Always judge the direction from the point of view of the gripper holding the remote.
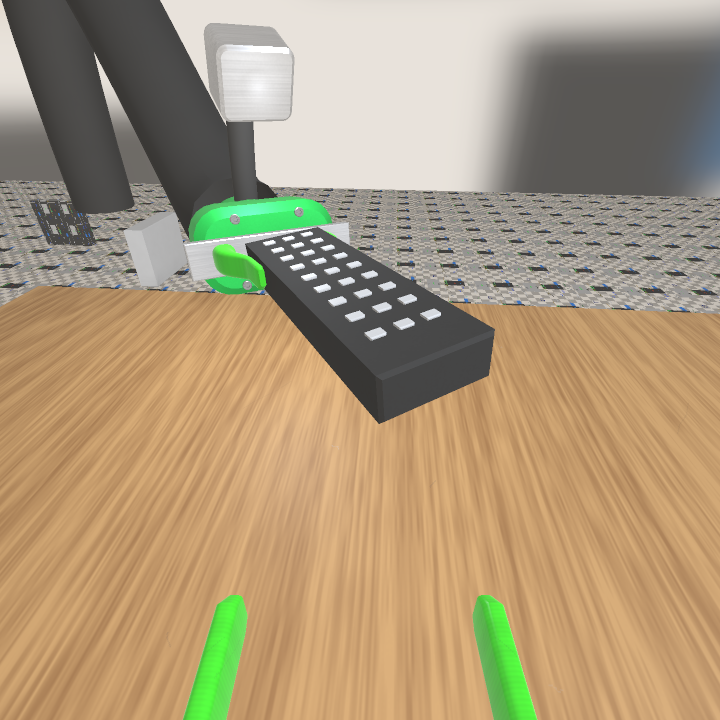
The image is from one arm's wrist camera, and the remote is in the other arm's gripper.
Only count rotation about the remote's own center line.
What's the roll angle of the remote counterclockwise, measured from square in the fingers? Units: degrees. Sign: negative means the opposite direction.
-5

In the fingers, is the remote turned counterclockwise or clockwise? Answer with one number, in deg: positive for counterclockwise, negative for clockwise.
-5
